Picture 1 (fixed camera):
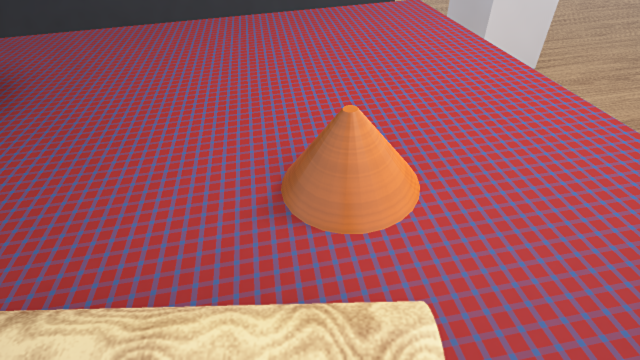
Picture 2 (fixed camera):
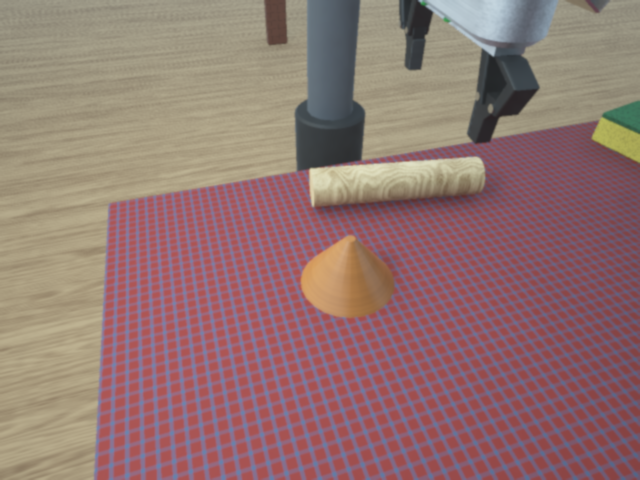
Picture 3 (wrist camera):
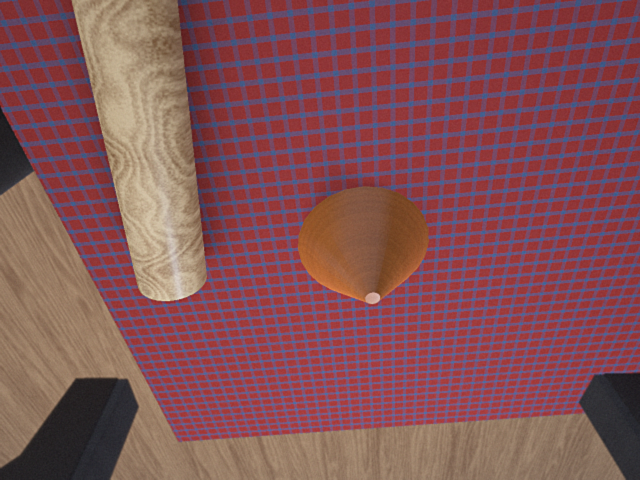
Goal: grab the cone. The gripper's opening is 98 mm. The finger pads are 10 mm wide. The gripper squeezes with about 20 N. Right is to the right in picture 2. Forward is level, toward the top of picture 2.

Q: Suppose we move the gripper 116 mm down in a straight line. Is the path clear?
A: Yes.
